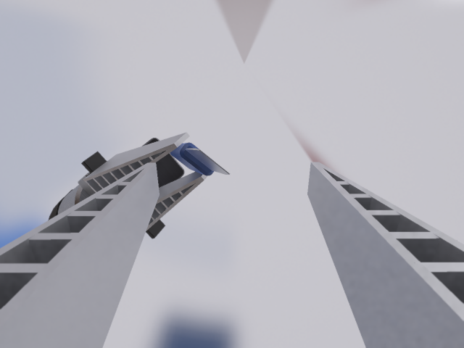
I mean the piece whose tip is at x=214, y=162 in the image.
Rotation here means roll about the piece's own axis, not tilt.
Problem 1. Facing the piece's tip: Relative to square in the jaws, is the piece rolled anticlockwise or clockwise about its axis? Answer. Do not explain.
anticlockwise
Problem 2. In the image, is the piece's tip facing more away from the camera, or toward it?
toward
